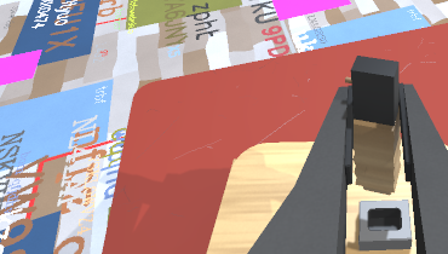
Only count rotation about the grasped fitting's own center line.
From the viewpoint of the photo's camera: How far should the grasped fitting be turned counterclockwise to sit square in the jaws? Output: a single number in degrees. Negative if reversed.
15.8

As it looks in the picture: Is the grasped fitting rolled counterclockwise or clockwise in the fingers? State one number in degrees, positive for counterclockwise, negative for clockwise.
-15.8

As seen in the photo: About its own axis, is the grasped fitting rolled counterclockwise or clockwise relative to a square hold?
Clockwise

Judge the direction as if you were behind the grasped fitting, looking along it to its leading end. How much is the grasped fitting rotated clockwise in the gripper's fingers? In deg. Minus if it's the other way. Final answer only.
15.8
